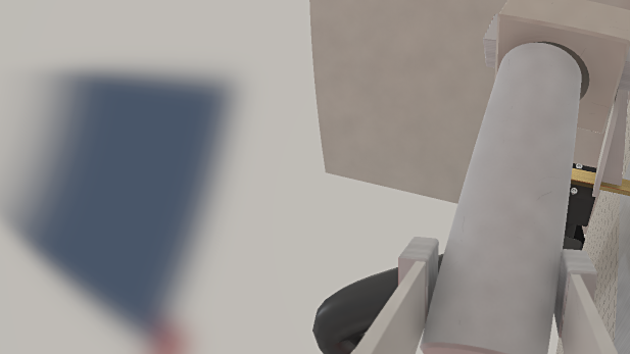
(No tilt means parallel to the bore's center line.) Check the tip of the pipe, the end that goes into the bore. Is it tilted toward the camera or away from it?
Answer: Toward the camera
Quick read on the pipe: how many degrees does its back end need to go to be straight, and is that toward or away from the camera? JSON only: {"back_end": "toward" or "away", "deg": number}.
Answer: {"back_end": "toward", "deg": 3}
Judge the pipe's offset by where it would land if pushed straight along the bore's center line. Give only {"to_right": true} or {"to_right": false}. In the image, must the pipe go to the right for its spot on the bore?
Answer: {"to_right": true}
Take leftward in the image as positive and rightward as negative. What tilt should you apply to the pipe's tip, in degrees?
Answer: -5°
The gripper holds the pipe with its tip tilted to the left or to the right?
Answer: The tip is tilted to the left.
